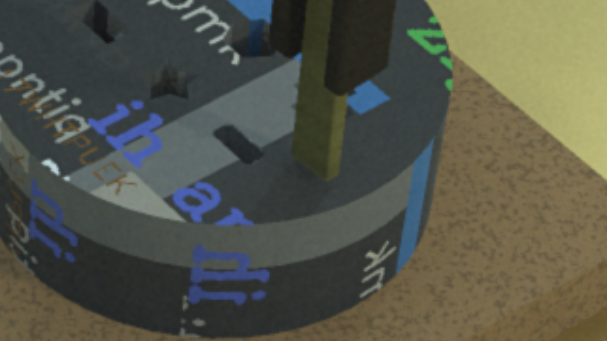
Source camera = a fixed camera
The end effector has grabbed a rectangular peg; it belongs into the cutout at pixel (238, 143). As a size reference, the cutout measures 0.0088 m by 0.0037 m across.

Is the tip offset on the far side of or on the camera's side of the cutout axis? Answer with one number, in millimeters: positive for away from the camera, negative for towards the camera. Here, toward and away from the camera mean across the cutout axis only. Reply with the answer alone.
-4
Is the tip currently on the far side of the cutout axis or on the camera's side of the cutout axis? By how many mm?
4 mm to the camera's side
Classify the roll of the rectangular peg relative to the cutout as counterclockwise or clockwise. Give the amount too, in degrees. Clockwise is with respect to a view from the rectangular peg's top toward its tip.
3° counterclockwise
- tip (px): (314, 163)
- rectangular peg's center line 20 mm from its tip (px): (325, 65)
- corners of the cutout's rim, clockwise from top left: (210, 132), (229, 122), (266, 155), (247, 165)
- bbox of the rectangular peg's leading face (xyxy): [289, 145, 340, 182]
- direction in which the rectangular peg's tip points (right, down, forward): [0.03, 0.67, 0.74]
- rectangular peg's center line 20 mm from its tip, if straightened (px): (328, 66)
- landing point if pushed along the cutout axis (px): (313, 171)
